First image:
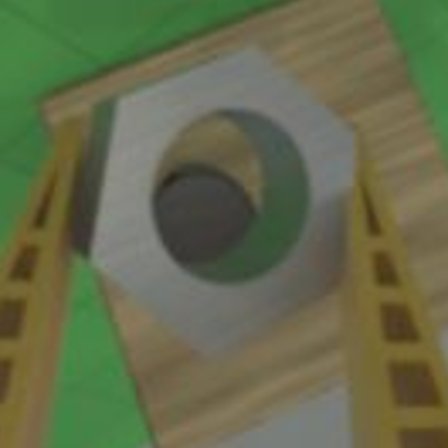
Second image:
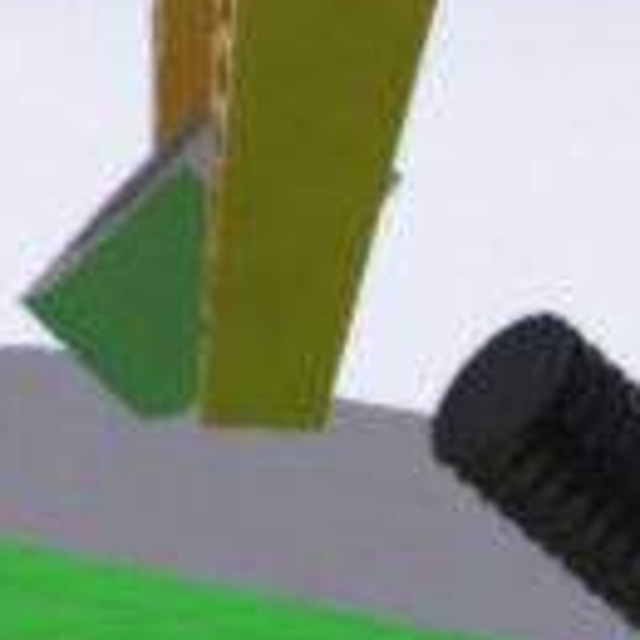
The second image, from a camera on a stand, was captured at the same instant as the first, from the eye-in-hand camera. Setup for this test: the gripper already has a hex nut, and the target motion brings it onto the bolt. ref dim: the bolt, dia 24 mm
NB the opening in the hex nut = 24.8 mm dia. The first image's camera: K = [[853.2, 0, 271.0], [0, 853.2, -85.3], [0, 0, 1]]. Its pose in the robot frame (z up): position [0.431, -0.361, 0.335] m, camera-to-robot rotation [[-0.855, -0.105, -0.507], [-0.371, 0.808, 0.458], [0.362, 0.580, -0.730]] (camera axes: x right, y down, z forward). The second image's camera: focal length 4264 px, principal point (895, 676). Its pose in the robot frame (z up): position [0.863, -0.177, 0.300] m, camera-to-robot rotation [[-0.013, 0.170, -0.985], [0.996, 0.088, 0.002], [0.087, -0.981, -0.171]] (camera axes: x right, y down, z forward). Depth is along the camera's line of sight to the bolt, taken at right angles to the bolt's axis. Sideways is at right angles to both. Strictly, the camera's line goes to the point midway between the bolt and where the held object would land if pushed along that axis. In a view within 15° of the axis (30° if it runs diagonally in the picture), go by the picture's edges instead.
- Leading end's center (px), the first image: (193, 186)
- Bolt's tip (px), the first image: (201, 231)
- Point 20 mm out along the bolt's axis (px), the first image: (203, 242)
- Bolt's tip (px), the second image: (495, 383)
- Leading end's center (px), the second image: (272, 301)
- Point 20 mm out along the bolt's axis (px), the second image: (379, 282)
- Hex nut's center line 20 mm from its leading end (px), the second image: (148, 180)
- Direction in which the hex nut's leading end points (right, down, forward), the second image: [0.68, 0.68, 0.28]
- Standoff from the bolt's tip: 28.5 mm
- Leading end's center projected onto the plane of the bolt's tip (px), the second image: (440, 445)
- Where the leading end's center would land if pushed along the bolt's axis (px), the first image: (192, 180)
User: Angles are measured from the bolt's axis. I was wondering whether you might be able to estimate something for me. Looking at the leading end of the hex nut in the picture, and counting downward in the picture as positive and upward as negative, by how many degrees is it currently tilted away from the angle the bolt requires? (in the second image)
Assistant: +4°
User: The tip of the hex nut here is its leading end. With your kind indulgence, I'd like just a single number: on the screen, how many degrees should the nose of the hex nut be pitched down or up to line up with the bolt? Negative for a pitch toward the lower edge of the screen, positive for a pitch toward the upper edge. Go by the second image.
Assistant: +4°
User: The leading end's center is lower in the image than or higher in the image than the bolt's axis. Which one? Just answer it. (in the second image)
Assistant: Lower
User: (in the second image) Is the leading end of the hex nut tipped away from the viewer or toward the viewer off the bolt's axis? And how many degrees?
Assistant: Toward, 16°
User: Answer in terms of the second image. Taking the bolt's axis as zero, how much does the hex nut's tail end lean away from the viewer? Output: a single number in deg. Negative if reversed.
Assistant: 16
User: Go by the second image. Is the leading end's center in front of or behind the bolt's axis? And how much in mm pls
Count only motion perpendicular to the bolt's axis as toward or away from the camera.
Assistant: Behind, 0.1 mm
